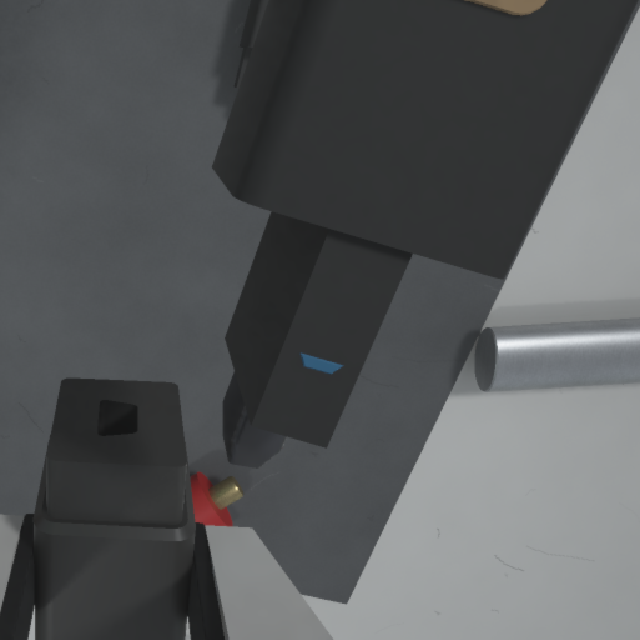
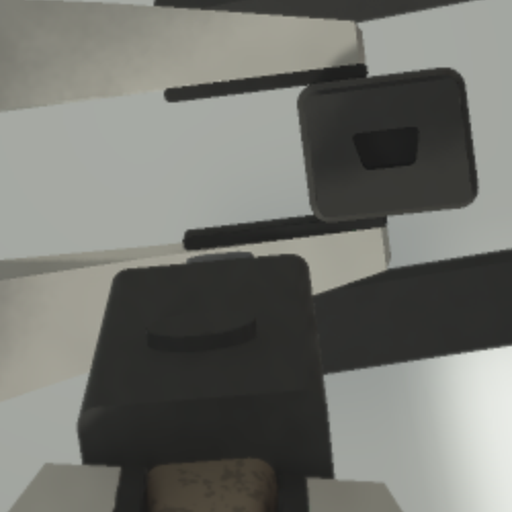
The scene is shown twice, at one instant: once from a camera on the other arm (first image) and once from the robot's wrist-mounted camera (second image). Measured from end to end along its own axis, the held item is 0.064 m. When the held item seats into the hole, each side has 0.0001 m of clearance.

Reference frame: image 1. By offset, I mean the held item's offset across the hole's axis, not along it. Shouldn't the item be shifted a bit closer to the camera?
No
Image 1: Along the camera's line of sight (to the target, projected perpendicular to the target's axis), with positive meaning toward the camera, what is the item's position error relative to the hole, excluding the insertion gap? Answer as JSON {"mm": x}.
{"mm": 19.0}
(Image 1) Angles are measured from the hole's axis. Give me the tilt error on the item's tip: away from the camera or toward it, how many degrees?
Toward the camera, 6°
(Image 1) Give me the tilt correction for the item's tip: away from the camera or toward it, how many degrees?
Away from the camera, 6°
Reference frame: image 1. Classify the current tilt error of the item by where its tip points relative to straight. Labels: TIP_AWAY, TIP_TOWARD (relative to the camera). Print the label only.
TIP_TOWARD
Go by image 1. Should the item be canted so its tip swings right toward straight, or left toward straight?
Right
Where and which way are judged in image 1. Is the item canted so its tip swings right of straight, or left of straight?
Left
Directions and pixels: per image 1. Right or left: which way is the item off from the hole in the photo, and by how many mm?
Right, 11.9 mm
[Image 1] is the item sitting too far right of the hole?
yes
